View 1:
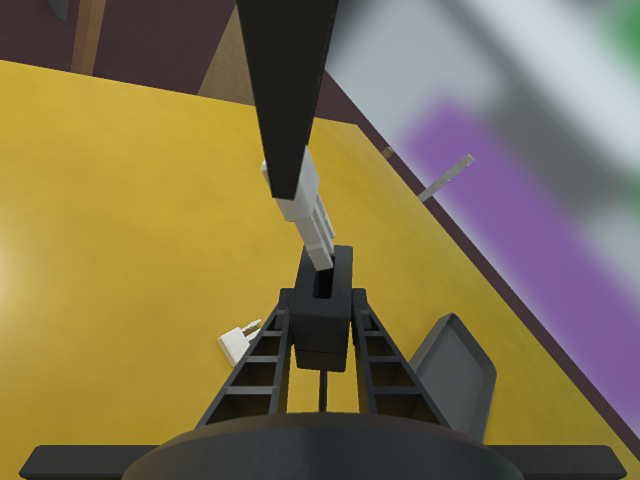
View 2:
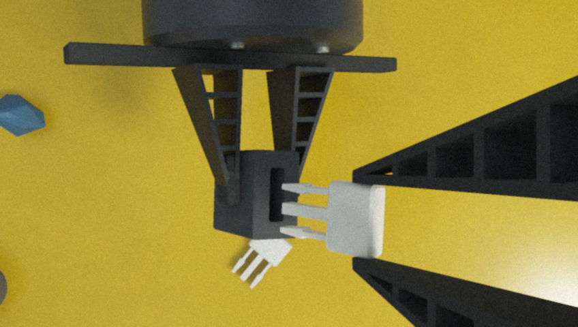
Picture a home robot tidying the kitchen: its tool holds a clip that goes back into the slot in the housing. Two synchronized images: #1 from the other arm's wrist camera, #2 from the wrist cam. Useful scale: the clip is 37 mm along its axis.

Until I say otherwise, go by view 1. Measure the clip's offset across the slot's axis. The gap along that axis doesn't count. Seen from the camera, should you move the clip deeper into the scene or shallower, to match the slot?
Shallower

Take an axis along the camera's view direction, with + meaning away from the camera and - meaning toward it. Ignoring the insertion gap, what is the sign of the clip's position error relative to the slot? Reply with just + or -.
+

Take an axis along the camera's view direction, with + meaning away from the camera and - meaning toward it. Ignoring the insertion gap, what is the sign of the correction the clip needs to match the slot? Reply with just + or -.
-

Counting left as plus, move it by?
0.7 mm

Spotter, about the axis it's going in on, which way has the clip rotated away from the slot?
Counterclockwise

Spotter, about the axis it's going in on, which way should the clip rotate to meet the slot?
Clockwise

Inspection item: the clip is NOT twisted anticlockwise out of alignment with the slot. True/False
False

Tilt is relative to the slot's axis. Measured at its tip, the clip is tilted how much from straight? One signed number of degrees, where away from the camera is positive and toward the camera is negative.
-5.2°

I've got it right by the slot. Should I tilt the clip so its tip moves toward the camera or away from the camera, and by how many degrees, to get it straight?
Tip away from the camera, 5.2°

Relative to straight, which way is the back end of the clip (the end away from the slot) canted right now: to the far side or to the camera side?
Far side

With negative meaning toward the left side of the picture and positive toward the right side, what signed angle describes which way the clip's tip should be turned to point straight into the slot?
-18.5°

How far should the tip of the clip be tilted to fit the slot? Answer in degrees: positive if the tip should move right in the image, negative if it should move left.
-18.5°
